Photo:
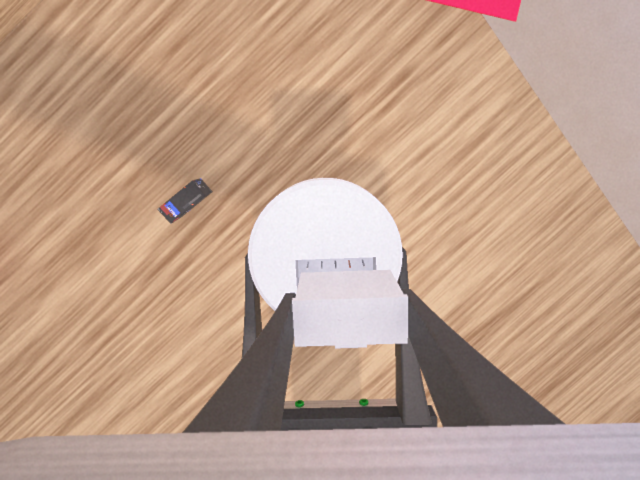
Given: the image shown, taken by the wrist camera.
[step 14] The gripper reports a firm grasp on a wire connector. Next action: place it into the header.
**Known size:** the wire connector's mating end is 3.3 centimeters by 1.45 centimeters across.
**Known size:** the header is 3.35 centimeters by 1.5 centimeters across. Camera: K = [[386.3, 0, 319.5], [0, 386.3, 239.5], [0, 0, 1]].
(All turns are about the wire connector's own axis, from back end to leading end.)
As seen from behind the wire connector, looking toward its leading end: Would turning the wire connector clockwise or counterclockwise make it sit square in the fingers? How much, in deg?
0 deg
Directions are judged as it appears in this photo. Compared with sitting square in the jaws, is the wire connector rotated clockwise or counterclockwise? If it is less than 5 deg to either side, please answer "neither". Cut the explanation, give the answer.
neither
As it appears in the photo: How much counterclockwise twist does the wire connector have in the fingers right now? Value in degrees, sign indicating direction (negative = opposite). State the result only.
0
